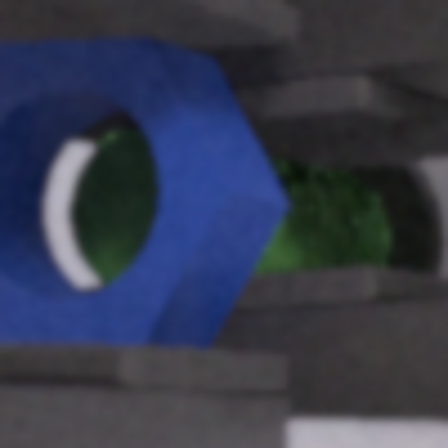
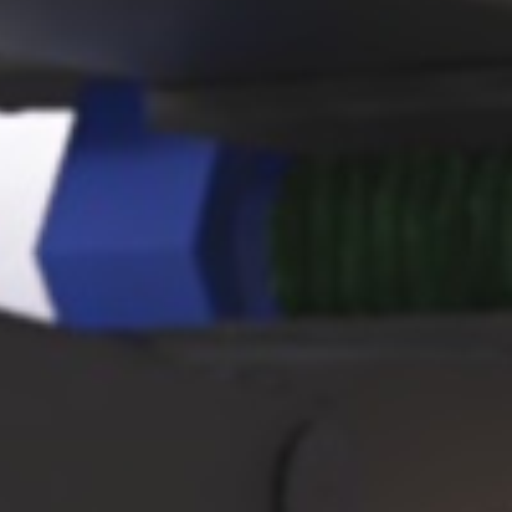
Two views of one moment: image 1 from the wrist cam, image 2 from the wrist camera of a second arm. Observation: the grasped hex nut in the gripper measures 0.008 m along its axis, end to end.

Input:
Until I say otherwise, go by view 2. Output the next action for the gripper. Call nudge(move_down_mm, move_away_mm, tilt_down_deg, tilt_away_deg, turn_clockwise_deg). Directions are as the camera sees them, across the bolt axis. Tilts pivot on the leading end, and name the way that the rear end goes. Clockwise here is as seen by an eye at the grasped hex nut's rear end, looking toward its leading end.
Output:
nudge(0.1, 0.0, 0, 0, 0)
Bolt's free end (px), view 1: [142, 210]
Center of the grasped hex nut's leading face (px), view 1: [135, 207]
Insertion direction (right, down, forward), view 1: [0.43, 0.02, 0.90]
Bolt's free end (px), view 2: [308, 251]
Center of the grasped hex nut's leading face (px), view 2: [291, 250]
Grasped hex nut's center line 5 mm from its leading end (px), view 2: [198, 252]
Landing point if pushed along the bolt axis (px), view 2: [308, 249]
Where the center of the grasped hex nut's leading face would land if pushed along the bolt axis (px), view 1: [142, 208]
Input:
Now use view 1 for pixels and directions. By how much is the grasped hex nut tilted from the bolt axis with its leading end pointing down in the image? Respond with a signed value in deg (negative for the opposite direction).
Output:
0
